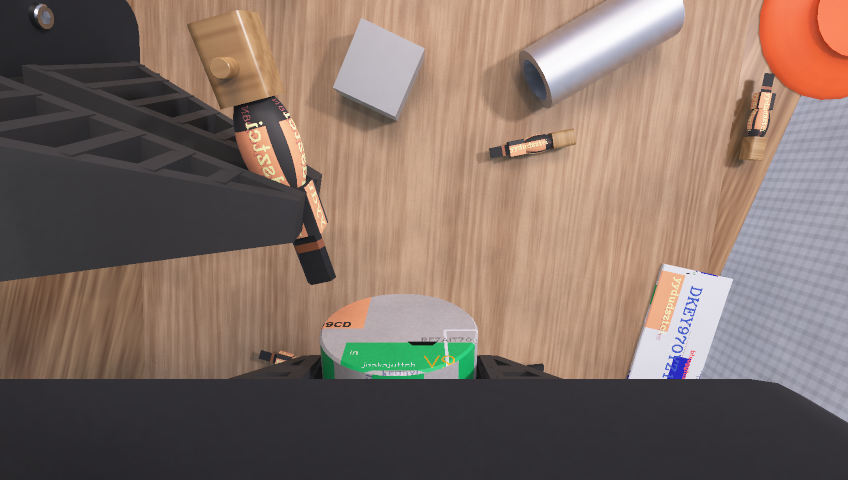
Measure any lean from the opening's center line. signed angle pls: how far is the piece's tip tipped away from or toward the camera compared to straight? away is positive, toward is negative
+3°

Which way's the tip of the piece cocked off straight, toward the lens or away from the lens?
Away

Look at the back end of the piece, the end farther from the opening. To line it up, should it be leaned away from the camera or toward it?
Away

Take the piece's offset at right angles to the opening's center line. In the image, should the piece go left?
No

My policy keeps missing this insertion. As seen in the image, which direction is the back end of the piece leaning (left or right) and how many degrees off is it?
Left, 14 degrees

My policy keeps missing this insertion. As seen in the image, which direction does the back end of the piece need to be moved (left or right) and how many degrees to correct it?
Right, 14 degrees

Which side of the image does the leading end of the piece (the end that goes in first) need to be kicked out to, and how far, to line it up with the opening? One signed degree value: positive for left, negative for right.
14°
